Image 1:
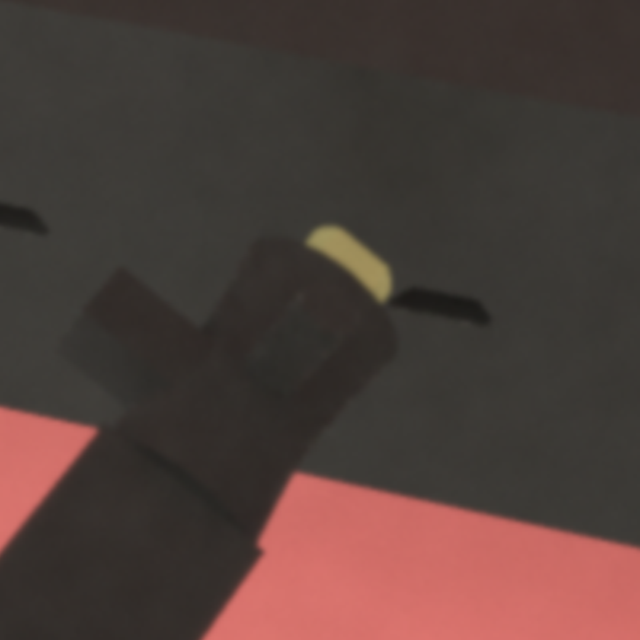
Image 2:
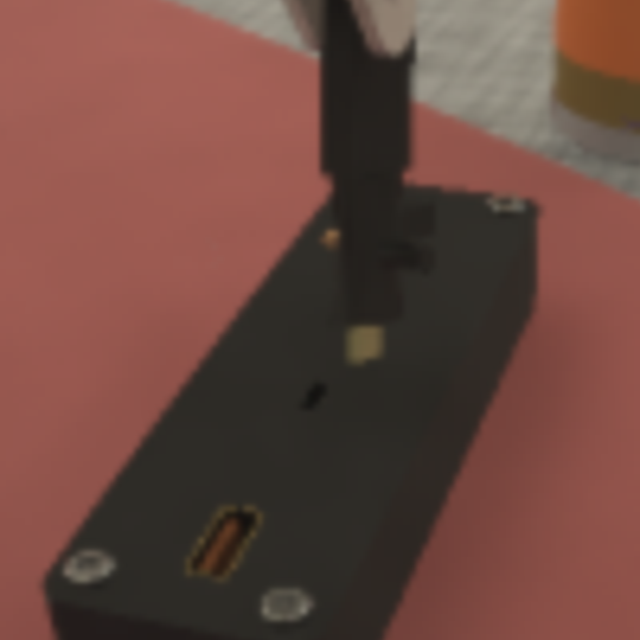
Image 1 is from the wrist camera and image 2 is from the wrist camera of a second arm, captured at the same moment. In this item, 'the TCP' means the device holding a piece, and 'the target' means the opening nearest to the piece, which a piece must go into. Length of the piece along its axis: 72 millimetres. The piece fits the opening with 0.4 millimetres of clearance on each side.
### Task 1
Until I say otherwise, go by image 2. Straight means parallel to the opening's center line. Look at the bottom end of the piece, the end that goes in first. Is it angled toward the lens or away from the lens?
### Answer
toward

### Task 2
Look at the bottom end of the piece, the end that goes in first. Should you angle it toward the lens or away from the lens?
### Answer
away

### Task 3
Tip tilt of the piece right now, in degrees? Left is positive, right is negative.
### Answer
+2°

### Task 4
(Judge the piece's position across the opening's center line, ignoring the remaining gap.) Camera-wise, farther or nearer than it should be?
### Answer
Farther

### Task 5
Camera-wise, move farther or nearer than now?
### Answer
Nearer

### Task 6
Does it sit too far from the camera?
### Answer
Yes.

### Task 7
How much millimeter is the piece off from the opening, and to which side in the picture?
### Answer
8 mm to the right

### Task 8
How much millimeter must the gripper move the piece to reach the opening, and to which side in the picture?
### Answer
8 mm to the left
